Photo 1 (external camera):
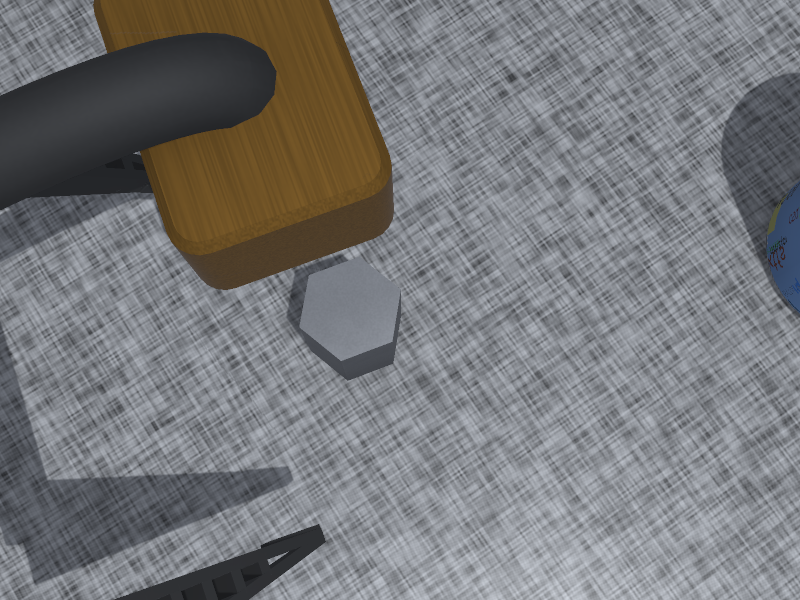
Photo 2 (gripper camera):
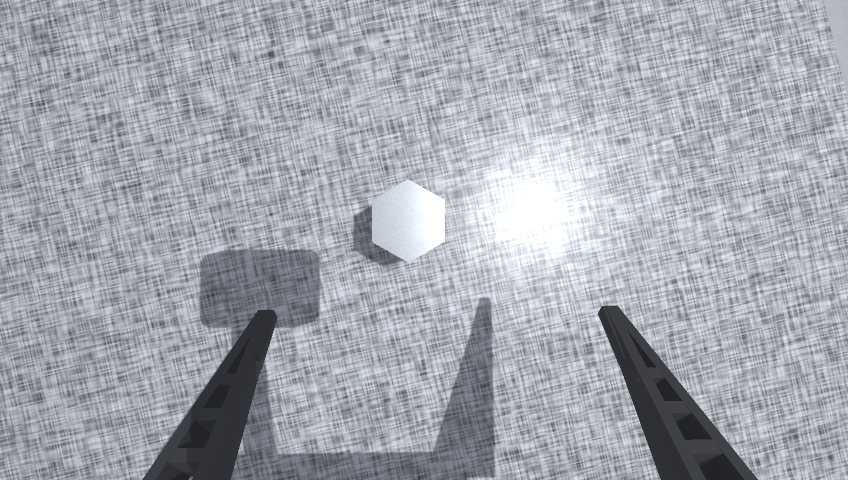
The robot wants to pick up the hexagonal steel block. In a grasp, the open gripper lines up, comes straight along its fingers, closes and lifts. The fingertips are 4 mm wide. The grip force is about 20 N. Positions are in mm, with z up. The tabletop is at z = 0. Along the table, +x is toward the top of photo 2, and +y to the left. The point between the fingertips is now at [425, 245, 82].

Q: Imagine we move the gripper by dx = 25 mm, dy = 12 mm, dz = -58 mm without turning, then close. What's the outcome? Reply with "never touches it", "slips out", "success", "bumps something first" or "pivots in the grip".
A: success

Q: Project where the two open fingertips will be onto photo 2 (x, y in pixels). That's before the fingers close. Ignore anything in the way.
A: [298, 237] and [516, 235]

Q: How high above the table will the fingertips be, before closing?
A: 24 mm

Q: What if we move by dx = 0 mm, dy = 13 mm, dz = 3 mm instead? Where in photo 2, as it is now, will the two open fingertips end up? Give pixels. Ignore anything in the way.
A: [230, 315] and [561, 310]

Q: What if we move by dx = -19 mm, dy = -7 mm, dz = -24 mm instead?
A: [316, 350] and [586, 346]
